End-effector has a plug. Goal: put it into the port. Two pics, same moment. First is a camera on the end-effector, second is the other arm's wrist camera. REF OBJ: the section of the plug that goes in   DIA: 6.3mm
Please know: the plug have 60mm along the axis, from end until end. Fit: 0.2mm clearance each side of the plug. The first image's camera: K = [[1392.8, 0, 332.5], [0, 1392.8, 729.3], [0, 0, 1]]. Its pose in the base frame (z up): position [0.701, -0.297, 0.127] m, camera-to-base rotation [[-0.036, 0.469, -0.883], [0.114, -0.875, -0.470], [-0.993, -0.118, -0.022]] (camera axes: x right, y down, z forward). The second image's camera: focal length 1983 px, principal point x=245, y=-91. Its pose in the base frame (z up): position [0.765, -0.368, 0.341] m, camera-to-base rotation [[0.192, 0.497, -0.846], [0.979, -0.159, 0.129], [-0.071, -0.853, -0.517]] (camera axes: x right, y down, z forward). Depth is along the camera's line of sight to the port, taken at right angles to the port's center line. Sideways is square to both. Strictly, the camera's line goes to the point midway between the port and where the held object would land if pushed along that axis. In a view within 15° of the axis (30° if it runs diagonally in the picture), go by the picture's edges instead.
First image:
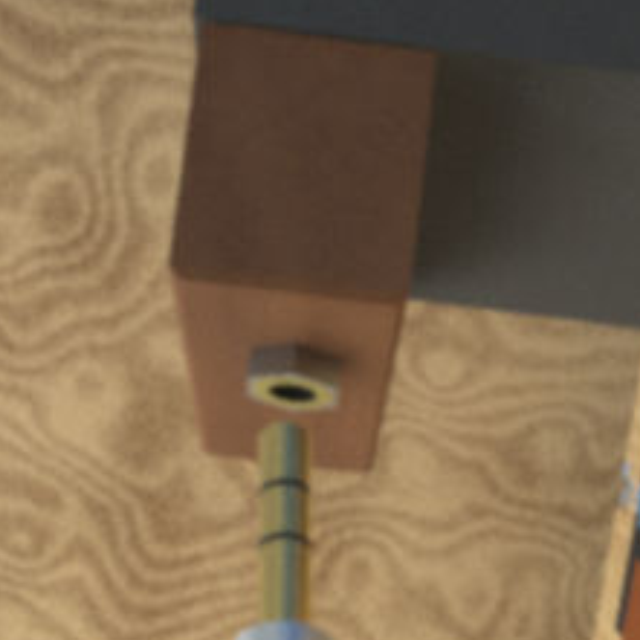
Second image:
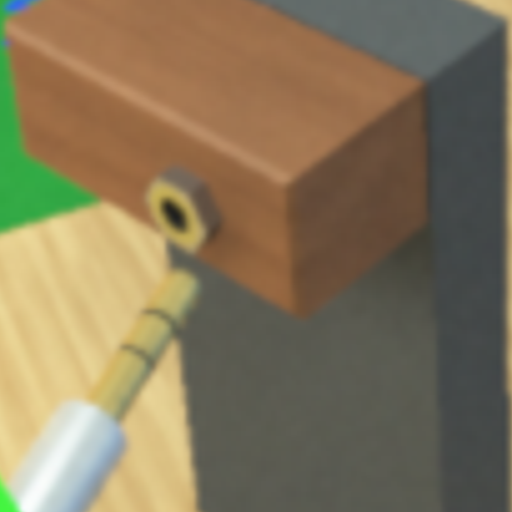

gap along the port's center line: 9.7 mm

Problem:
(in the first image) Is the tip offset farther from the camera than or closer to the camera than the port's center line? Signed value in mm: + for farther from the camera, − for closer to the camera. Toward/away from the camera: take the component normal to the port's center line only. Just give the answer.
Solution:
-12.3
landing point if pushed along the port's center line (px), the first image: x=294, y=357
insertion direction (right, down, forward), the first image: [0.11, -0.99, 0.13]
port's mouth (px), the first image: x=292, y=393
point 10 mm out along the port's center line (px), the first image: x=283, y=464
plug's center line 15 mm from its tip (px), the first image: x=285, y=535
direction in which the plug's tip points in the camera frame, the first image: [-0.01, -0.91, 0.41]
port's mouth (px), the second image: x=175, y=215

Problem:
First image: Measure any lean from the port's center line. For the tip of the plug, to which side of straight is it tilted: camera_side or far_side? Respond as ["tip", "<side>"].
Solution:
["tip", "far_side"]

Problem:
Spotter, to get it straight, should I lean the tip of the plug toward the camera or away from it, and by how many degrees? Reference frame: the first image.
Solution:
Toward the camera, 17.5°
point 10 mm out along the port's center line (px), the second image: x=130, y=247
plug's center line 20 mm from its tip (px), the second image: x=124, y=377

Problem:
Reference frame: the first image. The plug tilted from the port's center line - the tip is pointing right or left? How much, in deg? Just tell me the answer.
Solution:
5.8° left

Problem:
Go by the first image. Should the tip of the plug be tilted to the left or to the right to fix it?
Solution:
The tip should be tilted to the right.
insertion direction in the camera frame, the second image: [0.69, -0.42, 0.59]
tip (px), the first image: x=285, y=432
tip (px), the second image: x=186, y=281
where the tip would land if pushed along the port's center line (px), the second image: x=229, y=248

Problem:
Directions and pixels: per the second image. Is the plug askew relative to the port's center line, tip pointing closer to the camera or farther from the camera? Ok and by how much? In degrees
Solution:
6.8° farther

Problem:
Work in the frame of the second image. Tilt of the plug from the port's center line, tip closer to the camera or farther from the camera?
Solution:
farther

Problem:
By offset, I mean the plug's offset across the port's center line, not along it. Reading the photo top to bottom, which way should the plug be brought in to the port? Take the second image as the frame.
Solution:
Toward the top

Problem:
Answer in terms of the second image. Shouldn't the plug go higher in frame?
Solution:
Yes
